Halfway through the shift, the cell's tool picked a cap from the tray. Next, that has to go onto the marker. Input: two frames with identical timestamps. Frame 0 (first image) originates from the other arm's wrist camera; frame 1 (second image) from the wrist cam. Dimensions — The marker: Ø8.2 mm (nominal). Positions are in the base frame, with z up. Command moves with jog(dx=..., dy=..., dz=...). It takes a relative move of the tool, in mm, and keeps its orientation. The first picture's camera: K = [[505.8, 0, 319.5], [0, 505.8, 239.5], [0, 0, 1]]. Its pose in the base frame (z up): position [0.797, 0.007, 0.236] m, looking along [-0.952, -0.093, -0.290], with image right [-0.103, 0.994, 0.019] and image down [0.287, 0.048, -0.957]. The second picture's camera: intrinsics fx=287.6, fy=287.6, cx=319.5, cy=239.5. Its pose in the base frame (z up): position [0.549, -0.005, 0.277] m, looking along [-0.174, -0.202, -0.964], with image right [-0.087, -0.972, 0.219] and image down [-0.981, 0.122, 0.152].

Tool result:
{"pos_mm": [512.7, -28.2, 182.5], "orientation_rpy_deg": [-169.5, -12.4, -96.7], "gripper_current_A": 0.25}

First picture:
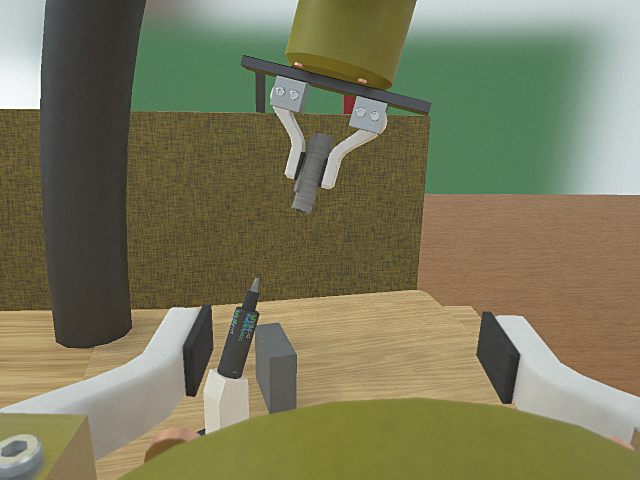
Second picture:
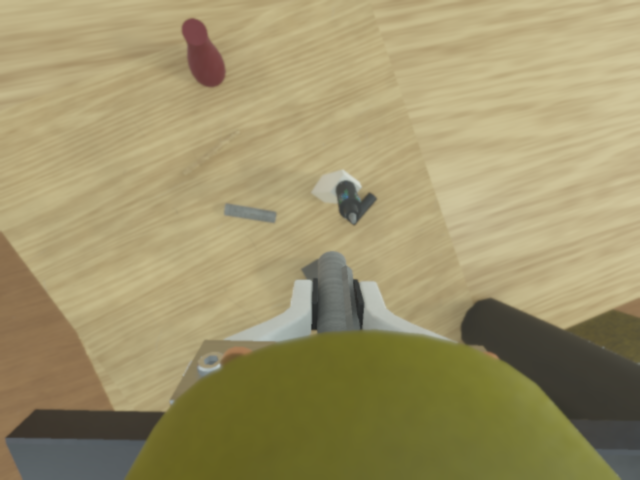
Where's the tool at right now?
[512.7, -28.2, 182.5]

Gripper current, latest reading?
0.25 A
